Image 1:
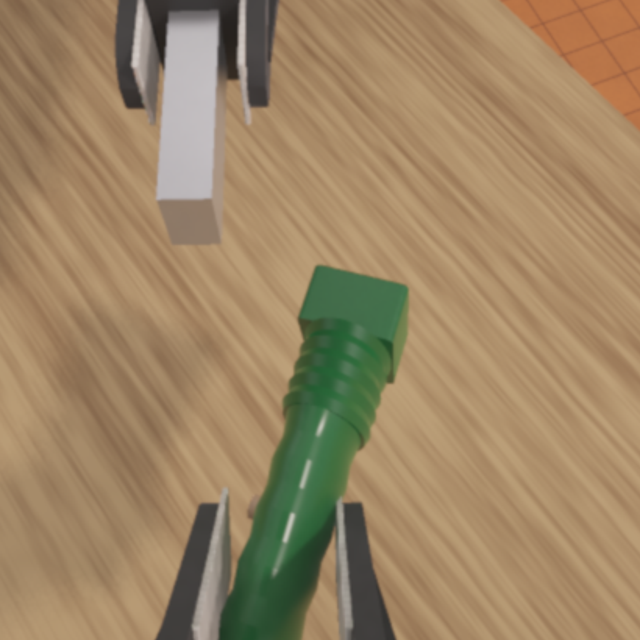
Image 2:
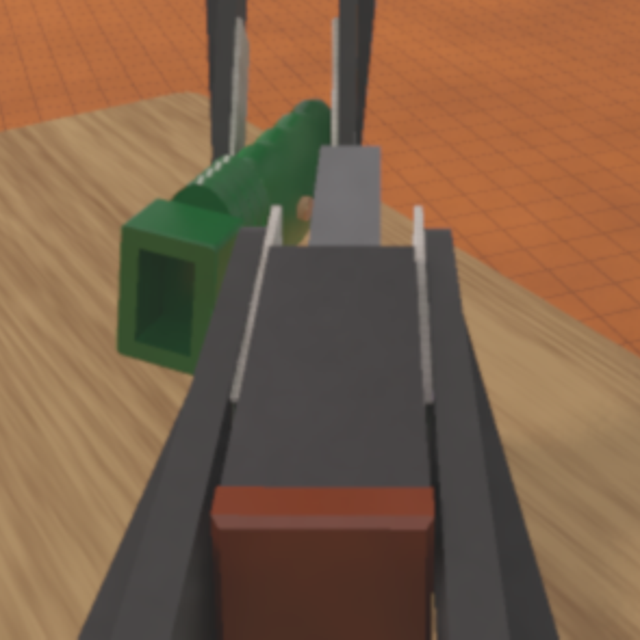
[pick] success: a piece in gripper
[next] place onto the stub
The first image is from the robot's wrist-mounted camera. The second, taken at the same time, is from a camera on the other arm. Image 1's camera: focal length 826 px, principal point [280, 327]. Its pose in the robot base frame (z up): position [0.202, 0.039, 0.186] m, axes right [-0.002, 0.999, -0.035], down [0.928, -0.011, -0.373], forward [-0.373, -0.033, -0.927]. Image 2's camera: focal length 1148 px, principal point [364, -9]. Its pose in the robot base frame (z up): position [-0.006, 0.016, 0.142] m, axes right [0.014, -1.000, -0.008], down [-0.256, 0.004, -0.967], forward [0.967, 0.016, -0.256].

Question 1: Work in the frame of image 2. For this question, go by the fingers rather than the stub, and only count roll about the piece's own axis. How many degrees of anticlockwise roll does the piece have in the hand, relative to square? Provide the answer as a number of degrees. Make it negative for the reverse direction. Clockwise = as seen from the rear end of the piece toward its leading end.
6
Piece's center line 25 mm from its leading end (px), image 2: [237, 232]
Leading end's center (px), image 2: [164, 302]
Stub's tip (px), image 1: [190, 223]
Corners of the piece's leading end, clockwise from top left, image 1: [314, 262], [409, 284], [408, 335], [325, 314]
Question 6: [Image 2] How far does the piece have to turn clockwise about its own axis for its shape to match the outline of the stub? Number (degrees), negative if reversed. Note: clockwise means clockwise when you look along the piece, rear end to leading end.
5
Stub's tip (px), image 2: [351, 194]
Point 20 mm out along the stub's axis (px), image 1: [184, 344]
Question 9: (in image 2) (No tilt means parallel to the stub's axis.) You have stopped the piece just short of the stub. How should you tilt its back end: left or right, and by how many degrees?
Left, 18°
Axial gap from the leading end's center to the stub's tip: 4.8 mm
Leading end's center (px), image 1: [364, 300]
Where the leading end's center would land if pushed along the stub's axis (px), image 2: [158, 320]
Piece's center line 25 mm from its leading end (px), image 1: [321, 436]
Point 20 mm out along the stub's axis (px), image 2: [354, 138]
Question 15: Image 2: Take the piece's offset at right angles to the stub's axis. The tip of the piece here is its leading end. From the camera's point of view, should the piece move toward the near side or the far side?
Toward the near side.
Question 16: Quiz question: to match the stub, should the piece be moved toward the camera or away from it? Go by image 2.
Toward it
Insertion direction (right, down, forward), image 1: [0.00, -0.93, 0.38]
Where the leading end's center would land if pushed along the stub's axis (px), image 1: [363, 275]
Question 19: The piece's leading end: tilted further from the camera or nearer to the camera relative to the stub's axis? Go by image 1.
Nearer
